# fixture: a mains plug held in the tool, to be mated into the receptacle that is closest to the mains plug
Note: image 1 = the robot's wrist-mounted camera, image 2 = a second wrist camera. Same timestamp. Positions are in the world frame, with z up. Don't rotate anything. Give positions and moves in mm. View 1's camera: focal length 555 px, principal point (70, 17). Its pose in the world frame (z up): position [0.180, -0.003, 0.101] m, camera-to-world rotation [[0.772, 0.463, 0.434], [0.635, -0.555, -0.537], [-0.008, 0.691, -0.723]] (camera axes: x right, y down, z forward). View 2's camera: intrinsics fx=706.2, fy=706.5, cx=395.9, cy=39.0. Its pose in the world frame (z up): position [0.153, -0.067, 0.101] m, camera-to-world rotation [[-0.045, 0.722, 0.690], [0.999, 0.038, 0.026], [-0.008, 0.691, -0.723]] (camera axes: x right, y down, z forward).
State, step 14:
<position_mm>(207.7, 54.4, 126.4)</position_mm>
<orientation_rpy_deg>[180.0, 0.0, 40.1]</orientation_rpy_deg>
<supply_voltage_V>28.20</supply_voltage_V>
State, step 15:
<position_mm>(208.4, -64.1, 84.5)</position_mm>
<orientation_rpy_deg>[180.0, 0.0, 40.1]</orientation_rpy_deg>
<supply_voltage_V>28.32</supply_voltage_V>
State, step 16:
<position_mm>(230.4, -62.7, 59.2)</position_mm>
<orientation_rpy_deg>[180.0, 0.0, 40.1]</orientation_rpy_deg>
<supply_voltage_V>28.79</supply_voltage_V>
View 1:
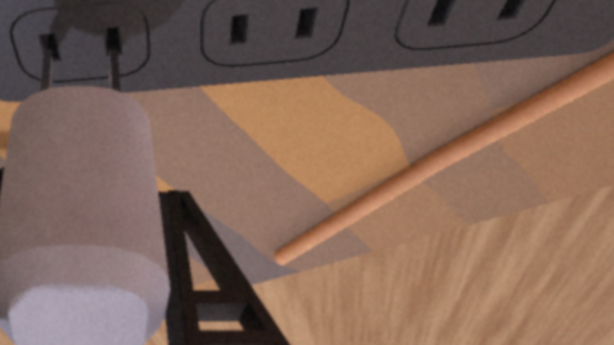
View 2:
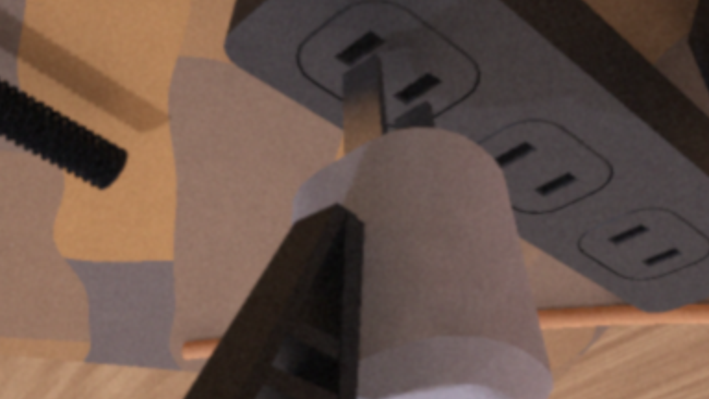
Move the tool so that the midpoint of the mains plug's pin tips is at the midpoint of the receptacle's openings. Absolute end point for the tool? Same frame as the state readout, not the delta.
(230.4, -62.5, 55.2)

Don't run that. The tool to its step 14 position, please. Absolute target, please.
(207.7, 54.4, 126.4)

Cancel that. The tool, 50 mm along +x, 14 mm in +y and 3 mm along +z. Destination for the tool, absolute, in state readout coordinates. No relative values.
(280.4, -48.7, 62.2)
